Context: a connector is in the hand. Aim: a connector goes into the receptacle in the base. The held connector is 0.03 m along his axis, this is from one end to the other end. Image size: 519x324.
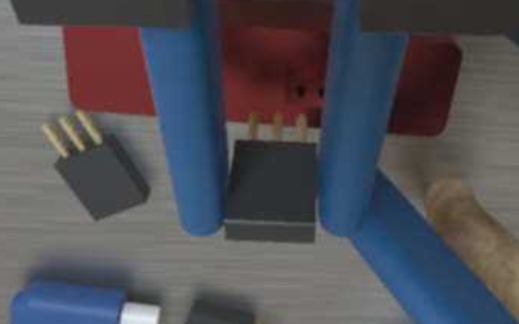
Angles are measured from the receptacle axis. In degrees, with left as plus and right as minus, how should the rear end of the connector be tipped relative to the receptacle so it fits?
-3°
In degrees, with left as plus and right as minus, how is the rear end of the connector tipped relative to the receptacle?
+3°
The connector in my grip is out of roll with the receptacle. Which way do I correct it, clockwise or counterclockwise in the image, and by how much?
Clockwise, by 3°.
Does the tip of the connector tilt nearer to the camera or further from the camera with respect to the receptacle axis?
nearer
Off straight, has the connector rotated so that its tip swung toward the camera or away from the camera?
Toward the camera
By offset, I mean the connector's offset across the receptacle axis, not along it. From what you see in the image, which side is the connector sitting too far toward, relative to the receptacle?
The left
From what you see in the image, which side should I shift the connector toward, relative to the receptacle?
The right
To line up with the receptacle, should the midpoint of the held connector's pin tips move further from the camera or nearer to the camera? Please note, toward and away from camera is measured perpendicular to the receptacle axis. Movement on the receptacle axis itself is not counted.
nearer
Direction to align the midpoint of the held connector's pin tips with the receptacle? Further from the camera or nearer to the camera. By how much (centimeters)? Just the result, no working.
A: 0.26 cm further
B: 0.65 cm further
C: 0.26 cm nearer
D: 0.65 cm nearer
C
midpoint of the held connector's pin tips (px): [278, 116]
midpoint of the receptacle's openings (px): [324, 93]
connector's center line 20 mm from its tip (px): [273, 189]
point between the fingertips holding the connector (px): [273, 192]
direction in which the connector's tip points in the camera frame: [0.02, -0.71, 0.70]
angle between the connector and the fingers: 84°
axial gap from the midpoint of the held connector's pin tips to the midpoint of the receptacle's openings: 0.47 cm
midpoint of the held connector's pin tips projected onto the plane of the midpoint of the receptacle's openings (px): [278, 105]
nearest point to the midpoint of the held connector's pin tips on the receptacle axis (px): [325, 103]
